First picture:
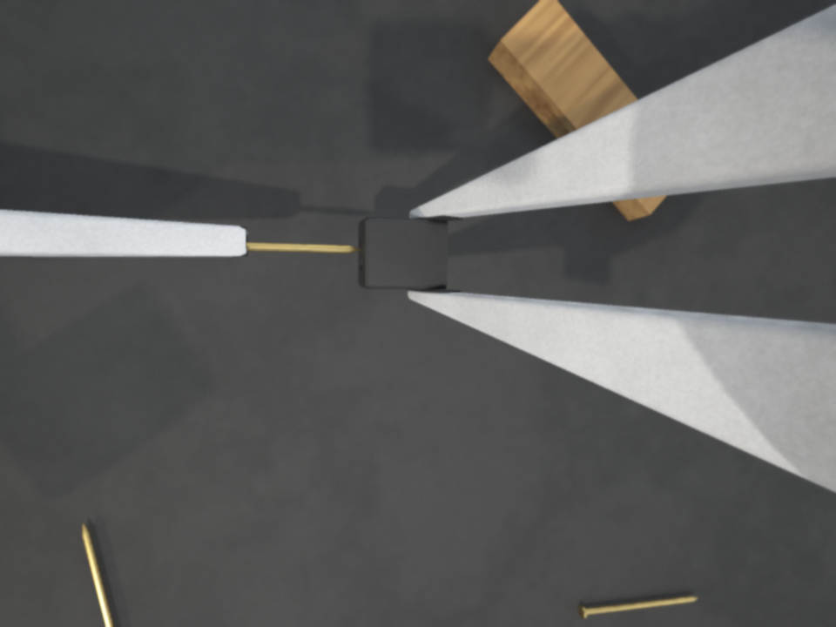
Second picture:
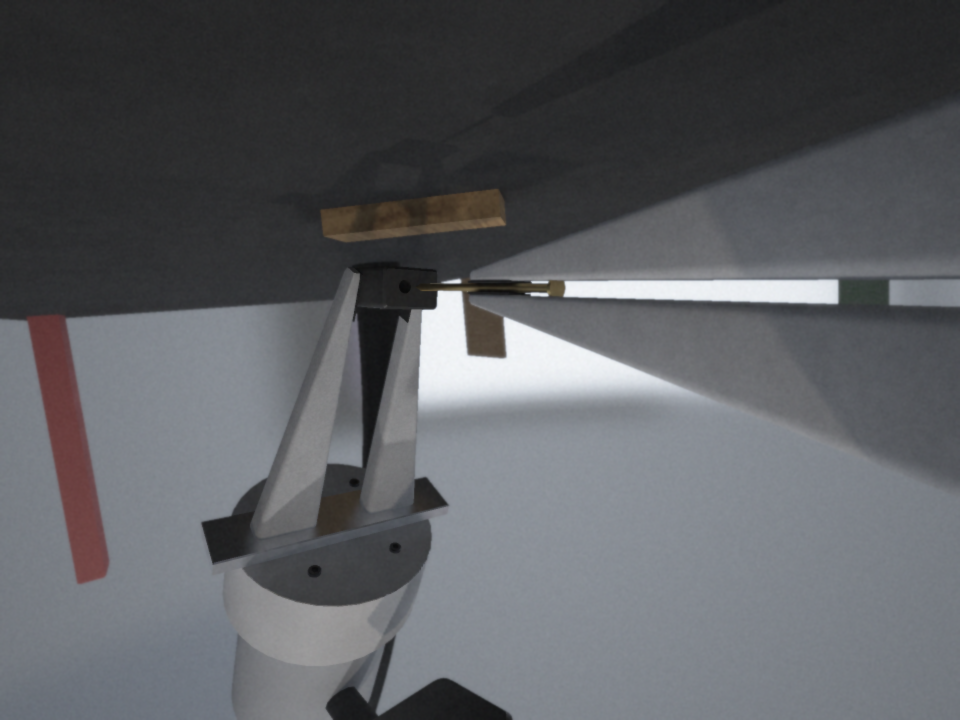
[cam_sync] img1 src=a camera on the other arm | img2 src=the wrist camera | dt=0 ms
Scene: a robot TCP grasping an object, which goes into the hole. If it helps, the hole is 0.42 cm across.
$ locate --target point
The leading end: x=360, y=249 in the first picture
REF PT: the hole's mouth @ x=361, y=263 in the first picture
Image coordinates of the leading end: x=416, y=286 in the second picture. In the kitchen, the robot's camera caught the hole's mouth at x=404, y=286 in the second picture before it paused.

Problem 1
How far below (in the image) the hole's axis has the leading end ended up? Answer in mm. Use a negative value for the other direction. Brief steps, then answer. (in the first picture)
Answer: Leading end at x=360, y=249, hole at x=361, y=263
Gap along the axis ≈ 0.1 mm
Pushed straight in, it lands at x=361, y=249
Its miss has a component of 13.6 px toward the top of the picture
Scale that way ≈ 3.5 px/mm
Offset = 13.6 / 3.5 = 3.9 mm
Final answer: -3.9
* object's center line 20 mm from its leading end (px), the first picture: x=288, y=247
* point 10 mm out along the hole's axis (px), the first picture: x=326, y=262
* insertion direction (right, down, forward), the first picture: [0.96, -0.02, 0.29]
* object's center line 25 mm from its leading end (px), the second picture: x=462, y=287
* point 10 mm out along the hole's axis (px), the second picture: x=421, y=286
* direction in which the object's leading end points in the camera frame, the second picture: [-0.61, -0.13, 0.78]
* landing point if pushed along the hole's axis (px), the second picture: x=415, y=286
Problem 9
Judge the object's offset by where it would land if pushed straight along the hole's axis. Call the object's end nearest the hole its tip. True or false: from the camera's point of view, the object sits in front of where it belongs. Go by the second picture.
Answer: False
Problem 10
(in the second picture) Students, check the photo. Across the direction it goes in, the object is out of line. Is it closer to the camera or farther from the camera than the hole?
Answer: Farther
